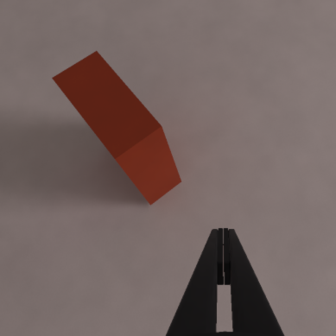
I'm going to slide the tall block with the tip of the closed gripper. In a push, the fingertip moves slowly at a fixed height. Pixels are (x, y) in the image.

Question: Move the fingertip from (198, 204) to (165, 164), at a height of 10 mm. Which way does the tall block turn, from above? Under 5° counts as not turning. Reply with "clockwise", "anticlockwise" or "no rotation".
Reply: anticlockwise
